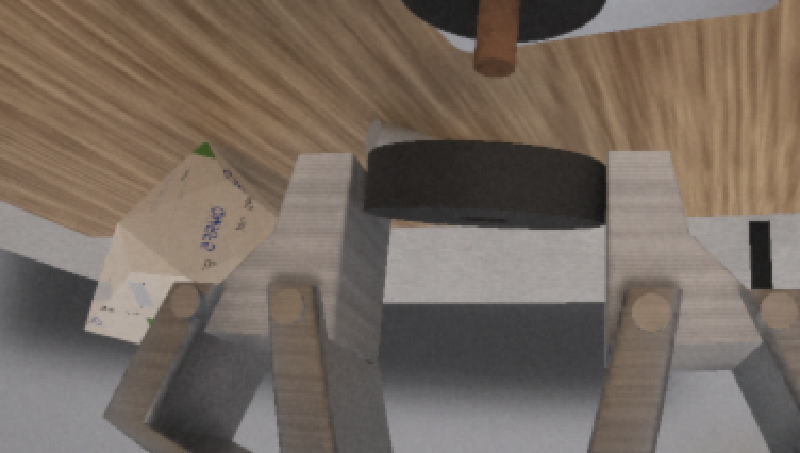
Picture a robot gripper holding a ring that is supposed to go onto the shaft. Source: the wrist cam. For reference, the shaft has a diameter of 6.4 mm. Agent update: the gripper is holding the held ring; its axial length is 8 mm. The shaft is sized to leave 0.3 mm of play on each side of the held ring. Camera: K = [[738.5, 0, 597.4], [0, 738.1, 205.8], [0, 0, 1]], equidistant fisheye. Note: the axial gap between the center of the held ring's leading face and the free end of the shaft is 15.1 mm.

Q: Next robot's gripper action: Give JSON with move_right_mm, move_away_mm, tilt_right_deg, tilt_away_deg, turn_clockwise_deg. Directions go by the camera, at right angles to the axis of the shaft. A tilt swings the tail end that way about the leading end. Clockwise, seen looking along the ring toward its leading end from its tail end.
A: {"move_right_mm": 0.0, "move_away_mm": 0.0, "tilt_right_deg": 0, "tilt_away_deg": -12, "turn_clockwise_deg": 0}
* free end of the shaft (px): (494, 67)
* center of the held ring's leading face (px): (487, 162)
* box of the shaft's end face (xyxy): [473, 57, 515, 77]
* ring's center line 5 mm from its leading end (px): (485, 197)
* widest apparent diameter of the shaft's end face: 42 px
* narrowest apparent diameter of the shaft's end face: 20 px
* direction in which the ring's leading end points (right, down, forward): [0.04, -0.99, 0.10]
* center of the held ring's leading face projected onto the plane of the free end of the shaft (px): (494, 67)
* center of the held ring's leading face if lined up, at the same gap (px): (487, 162)
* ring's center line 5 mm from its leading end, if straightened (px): (485, 195)
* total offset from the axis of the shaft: 0 mm
